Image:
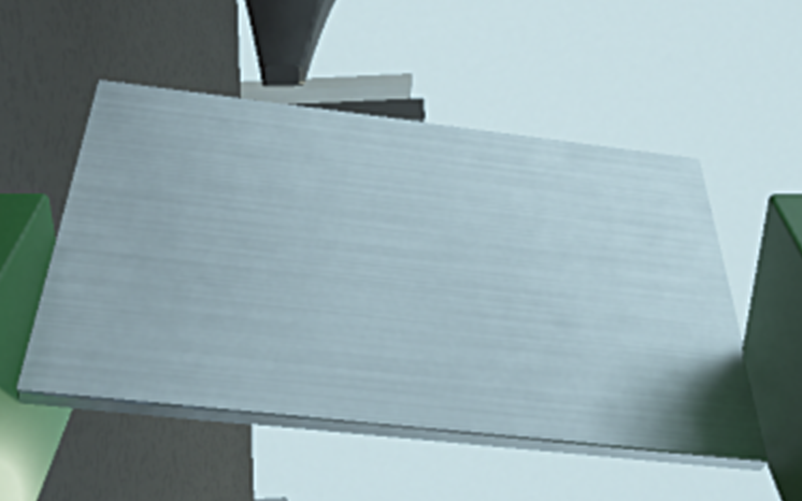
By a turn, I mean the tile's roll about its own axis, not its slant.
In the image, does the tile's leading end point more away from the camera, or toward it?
away
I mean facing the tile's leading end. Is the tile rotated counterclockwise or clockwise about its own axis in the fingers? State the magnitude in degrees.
counterclockwise, 11°
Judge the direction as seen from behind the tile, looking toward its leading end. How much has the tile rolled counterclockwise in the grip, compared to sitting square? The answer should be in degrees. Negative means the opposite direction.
-11
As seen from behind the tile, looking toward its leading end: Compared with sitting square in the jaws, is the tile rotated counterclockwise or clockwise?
clockwise
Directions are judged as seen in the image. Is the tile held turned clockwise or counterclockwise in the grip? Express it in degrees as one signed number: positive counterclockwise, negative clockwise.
-11
